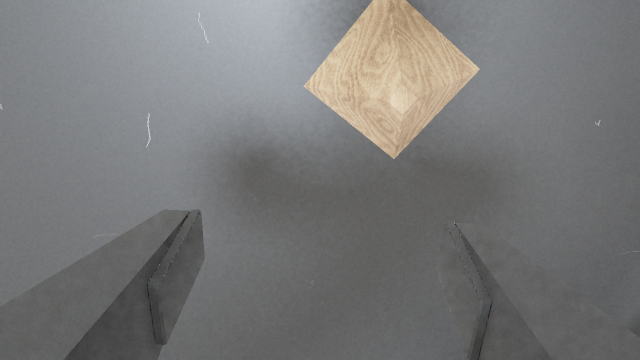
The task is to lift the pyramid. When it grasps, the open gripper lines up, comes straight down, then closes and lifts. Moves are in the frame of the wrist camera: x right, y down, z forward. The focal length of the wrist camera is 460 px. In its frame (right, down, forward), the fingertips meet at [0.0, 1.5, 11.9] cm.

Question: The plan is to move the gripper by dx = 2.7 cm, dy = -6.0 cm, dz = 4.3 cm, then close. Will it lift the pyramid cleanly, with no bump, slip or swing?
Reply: No

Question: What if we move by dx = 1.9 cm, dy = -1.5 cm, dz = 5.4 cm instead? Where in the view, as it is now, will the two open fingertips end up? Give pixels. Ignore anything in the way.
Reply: [290, 177] and [452, 184]

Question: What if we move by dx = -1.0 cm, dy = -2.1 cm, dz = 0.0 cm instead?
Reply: [166, 154] and [402, 164]

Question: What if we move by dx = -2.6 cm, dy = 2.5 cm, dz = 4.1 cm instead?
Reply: [157, 291] and [332, 300]

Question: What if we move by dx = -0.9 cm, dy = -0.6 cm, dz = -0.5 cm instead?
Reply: [160, 213] and [406, 225]
